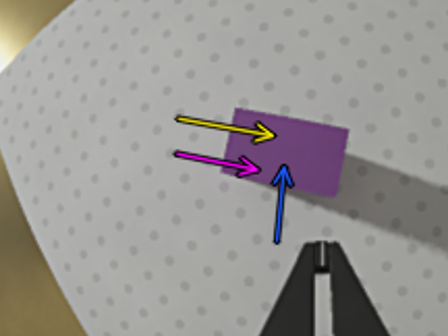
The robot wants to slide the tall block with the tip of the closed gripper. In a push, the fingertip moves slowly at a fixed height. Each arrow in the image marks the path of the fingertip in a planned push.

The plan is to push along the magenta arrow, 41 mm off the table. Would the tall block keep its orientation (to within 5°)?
No

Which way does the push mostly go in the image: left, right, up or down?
right
